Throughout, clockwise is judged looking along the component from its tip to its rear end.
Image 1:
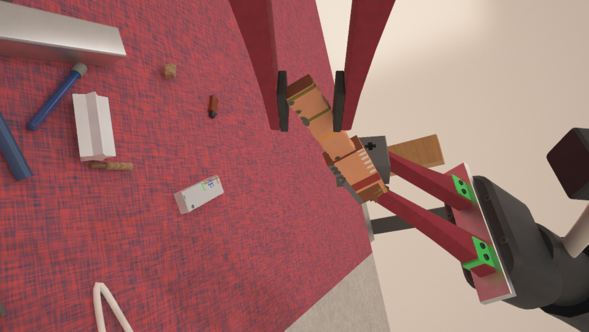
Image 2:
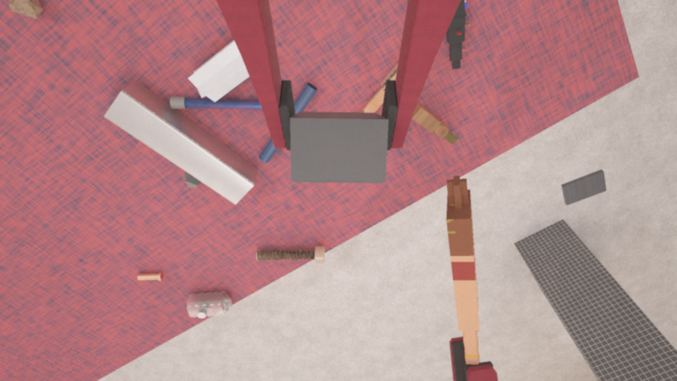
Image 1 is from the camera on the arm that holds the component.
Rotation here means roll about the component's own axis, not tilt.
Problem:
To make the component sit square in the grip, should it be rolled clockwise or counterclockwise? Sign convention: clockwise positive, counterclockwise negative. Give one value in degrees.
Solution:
-20
